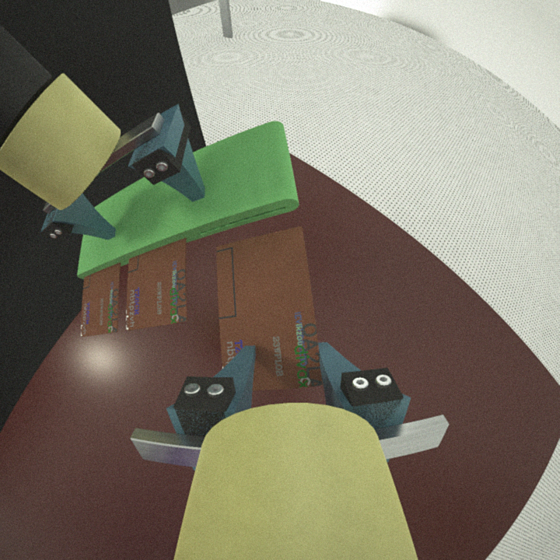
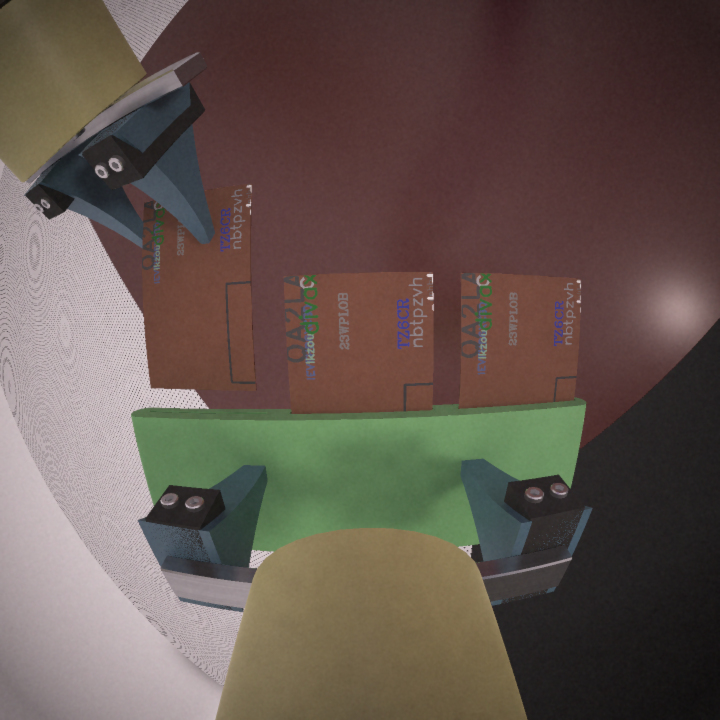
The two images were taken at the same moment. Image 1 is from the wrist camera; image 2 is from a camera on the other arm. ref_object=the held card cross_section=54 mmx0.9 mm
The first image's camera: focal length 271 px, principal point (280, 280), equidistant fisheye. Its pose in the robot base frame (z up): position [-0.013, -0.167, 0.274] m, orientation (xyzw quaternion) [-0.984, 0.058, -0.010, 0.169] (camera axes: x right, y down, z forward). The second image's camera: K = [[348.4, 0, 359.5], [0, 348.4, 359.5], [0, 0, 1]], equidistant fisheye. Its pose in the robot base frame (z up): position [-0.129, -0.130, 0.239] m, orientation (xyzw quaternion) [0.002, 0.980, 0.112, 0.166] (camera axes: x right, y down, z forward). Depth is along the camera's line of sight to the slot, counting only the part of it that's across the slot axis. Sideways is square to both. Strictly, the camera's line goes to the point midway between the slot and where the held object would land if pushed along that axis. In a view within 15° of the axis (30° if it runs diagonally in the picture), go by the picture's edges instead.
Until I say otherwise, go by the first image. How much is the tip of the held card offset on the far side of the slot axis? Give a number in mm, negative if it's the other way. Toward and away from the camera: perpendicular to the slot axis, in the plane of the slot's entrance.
7.8
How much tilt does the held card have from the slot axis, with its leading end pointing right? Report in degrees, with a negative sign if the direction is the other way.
1
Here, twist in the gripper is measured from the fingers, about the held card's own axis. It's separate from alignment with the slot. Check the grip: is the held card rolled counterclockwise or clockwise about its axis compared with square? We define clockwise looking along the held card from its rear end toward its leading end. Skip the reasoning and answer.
Counterclockwise
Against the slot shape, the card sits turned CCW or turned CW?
CW
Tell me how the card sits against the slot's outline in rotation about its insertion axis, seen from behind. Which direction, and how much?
Clockwise, 2 degrees
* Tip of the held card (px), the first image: (257, 236)
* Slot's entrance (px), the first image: (239, 221)
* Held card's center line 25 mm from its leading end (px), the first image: (260, 277)
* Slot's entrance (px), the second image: (203, 412)
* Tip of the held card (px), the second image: (199, 389)
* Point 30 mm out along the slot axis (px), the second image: (194, 339)
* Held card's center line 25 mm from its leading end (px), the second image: (194, 332)
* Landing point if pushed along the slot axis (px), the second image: (201, 404)
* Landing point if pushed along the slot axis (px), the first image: (256, 226)
